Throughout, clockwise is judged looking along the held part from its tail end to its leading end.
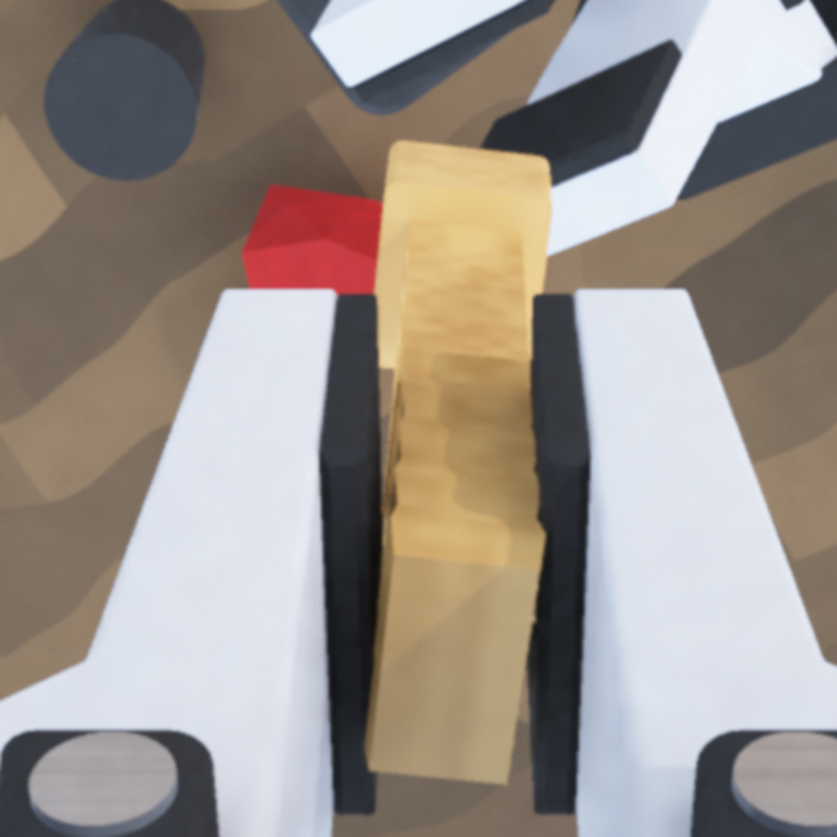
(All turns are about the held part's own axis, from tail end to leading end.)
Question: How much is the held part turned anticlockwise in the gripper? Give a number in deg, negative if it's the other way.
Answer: -7
